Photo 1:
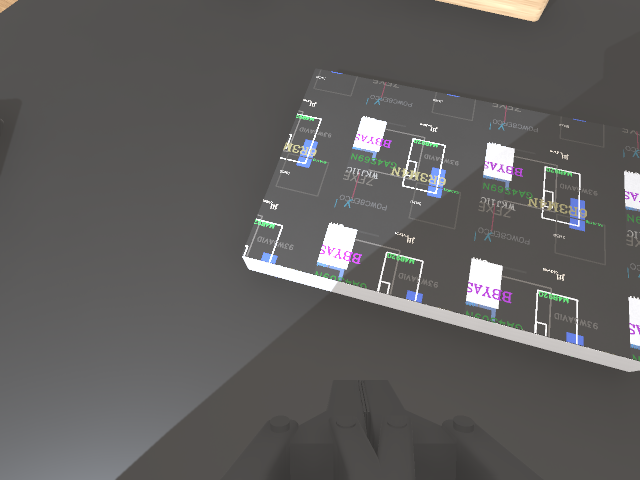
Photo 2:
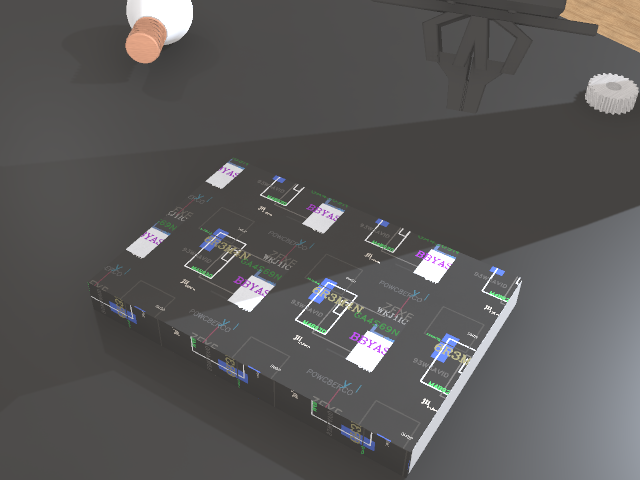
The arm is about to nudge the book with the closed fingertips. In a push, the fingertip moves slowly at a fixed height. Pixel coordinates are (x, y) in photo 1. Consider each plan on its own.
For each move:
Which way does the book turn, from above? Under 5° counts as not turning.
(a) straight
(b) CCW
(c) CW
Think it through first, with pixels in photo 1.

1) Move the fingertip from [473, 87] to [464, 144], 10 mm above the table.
Center of mass: [451, 200]
Looking along the push, its line passes 2 mm left of the center of mass.
That leaves almost no lever to turn it.
Answer: a

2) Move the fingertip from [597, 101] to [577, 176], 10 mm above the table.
Center of mass: [451, 200]
Looking along the push, its line passes 60 mm left of the center of mass.
Pushing on the left turns it clockwise.
Answer: c

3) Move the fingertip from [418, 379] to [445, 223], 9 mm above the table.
Center of mass: [451, 200]
Looking along the push, its line passes 1 mm left of the center of mass.
That leaves almost no lever to turn it.
Answer: a
